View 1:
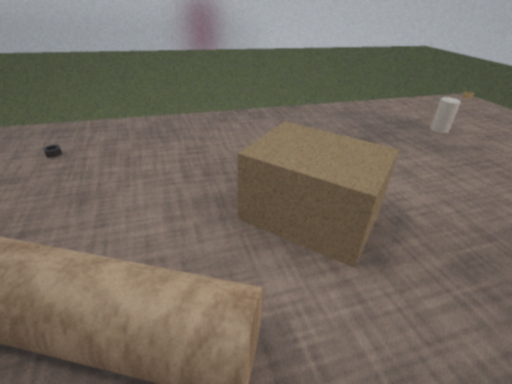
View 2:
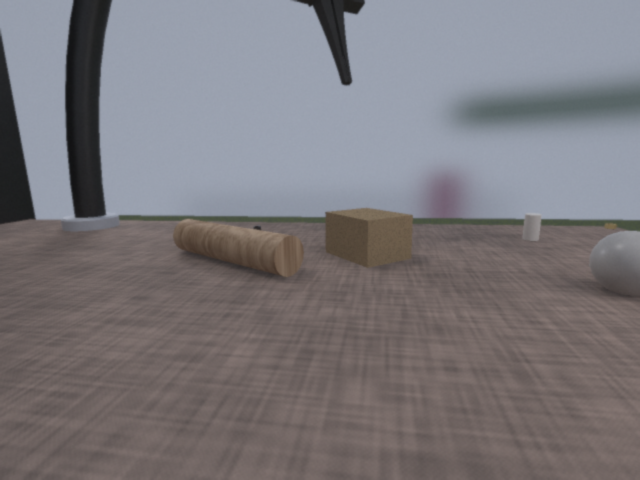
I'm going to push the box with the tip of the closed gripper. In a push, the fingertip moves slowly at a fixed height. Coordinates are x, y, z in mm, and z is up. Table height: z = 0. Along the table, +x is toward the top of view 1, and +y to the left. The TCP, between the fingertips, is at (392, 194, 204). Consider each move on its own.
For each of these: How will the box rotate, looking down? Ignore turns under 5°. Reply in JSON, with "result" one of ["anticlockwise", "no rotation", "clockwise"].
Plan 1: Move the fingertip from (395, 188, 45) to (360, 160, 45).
{"result": "no rotation"}
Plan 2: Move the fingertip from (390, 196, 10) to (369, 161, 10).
{"result": "clockwise"}
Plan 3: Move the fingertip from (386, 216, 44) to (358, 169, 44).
{"result": "no rotation"}
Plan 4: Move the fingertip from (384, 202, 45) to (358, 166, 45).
{"result": "no rotation"}
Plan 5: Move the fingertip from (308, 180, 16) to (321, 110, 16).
{"result": "anticlockwise"}
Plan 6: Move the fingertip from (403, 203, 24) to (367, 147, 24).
{"result": "clockwise"}
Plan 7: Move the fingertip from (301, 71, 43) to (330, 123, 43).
{"result": "no rotation"}
